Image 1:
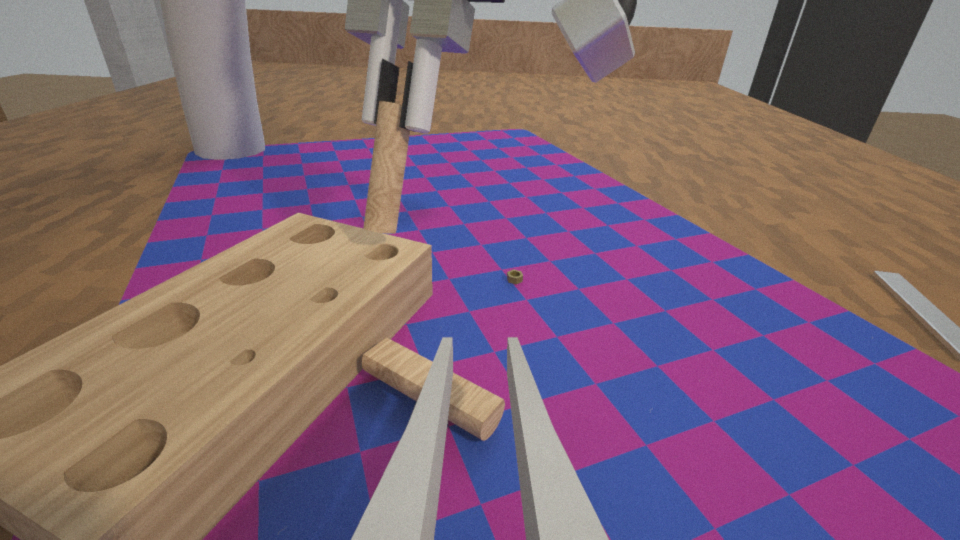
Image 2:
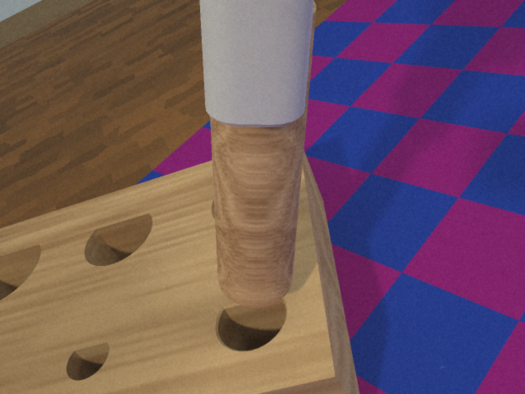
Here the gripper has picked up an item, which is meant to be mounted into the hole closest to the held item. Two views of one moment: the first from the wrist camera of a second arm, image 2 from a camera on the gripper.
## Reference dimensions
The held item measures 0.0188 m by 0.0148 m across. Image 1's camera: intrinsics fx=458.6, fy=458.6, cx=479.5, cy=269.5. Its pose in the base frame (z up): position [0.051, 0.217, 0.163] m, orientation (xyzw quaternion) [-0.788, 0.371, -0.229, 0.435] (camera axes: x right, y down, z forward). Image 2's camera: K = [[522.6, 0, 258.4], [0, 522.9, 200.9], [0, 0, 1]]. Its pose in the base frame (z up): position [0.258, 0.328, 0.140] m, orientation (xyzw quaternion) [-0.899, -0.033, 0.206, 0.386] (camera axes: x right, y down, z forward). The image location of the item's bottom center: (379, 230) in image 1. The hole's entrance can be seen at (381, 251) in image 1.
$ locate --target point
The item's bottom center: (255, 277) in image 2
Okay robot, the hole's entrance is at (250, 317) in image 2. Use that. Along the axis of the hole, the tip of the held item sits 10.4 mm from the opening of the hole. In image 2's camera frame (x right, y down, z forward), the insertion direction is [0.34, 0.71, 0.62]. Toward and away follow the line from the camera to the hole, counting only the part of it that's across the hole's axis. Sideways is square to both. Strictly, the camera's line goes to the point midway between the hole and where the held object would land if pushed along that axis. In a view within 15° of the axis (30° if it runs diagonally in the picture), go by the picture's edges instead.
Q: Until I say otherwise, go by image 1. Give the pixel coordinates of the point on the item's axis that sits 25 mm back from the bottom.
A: (385, 186)

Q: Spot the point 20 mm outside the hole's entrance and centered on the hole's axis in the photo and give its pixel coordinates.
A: (378, 219)

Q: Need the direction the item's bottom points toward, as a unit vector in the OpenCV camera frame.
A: [-0.17, 0.97, 0.19]

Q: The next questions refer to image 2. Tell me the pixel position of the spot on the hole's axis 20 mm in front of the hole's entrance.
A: (220, 269)

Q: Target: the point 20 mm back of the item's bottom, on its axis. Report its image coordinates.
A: (256, 218)

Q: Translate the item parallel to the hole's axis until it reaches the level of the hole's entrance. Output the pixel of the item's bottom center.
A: (268, 301)

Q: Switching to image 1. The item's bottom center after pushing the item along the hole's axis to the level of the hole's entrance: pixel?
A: (380, 246)

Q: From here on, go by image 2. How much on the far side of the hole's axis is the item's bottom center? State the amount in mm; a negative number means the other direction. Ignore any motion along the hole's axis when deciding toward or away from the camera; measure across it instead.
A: +1

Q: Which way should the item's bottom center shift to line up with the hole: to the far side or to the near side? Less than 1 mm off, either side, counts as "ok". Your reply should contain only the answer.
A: near side

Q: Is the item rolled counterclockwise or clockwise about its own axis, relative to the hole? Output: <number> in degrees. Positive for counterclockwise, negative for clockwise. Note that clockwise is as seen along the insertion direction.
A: -2

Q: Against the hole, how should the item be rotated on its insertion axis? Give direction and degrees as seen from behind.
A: Anticlockwise 2°

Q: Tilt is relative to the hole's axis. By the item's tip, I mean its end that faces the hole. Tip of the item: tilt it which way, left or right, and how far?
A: 20° to the right

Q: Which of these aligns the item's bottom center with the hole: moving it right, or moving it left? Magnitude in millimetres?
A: 6 mm left
